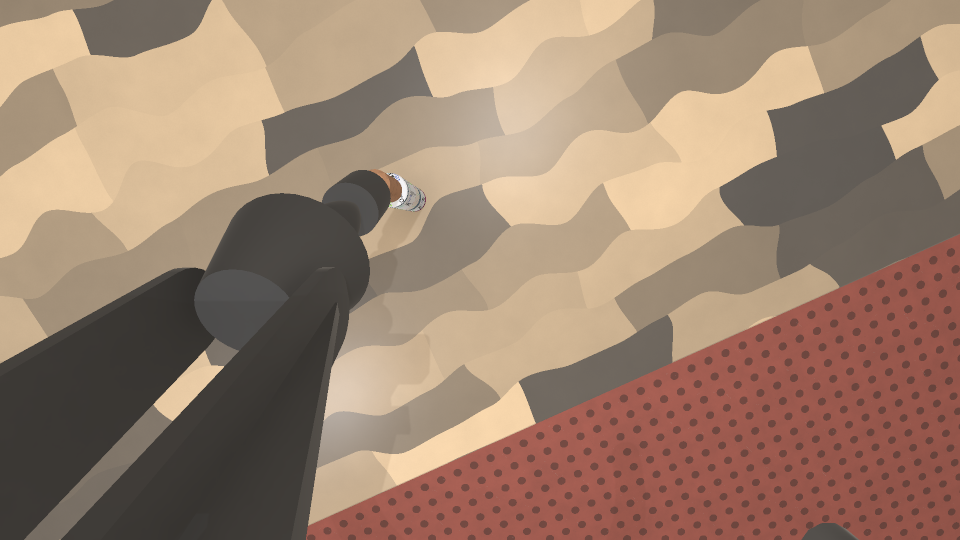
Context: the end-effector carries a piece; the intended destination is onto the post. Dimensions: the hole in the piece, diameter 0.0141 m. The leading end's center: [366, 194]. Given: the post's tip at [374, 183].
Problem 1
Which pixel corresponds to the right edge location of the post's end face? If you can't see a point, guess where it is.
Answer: [384, 183]
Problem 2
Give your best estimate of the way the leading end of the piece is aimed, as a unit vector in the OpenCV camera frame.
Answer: [0.00, -0.45, 0.89]
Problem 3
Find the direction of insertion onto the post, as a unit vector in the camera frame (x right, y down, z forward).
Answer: [-0.03, -0.13, 0.99]
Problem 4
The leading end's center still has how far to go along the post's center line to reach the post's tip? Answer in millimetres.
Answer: Unclear from nearly end-on: probably 4 to 24 mm. A look from the side would help.
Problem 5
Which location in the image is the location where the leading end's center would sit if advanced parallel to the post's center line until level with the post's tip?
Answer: [375, 197]
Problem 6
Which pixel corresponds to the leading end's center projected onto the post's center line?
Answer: [365, 180]
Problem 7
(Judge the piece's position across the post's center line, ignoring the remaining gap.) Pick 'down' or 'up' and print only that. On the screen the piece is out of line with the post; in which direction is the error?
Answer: down
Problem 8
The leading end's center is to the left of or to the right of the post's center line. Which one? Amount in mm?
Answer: 0 mm
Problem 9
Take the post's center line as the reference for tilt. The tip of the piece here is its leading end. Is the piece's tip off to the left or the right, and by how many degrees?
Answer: The right, 2°
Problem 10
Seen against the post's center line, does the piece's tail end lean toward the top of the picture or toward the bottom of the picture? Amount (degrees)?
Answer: 19° down
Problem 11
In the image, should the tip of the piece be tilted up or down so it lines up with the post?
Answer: down
